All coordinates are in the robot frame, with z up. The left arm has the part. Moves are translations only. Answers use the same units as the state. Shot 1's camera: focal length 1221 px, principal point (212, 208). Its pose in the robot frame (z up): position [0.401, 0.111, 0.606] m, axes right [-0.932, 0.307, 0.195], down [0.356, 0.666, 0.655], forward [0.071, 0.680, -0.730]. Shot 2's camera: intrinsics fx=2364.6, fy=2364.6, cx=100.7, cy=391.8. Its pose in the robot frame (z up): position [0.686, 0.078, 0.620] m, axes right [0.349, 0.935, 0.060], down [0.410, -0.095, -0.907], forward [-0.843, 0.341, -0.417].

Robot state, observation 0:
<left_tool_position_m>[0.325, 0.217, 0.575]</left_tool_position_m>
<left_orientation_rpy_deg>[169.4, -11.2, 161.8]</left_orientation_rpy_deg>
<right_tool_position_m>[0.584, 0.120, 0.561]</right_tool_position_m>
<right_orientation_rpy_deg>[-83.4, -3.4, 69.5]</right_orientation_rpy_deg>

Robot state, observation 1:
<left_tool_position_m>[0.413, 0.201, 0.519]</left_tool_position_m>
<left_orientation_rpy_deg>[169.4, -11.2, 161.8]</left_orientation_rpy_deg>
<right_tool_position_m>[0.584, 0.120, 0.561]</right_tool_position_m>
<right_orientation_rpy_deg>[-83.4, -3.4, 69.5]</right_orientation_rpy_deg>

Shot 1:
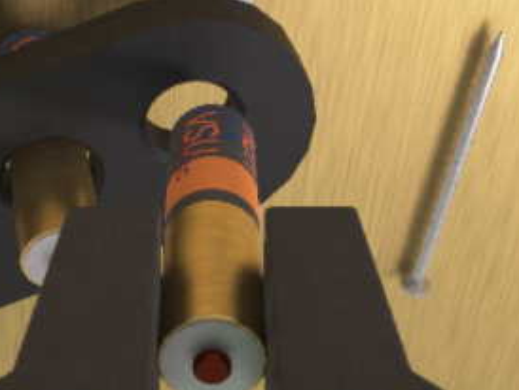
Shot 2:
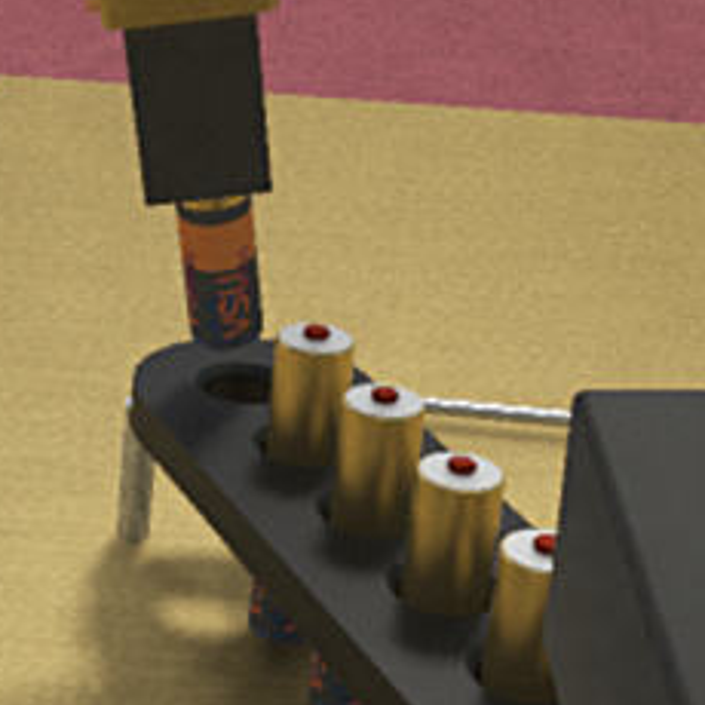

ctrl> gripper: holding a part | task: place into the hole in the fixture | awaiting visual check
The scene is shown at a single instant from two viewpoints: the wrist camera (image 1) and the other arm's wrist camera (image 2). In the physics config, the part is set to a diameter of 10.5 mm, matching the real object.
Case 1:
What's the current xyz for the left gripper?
[0.413, 0.201, 0.519]
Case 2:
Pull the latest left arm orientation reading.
[169.4, -11.2, 161.8]
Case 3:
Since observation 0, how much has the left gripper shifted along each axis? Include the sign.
[0.088, -0.016, -0.056]
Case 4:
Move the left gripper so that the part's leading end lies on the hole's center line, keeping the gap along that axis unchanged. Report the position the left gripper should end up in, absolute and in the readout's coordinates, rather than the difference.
[0.415, 0.204, 0.519]
